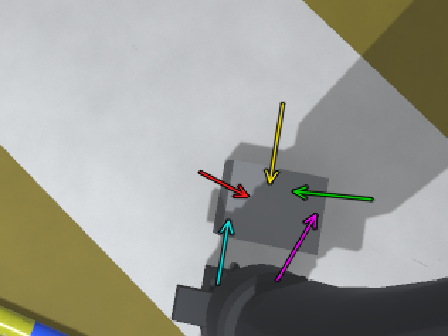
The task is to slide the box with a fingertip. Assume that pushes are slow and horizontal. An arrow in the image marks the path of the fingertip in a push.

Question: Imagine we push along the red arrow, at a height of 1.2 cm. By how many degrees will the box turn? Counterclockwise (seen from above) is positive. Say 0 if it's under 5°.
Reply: 0
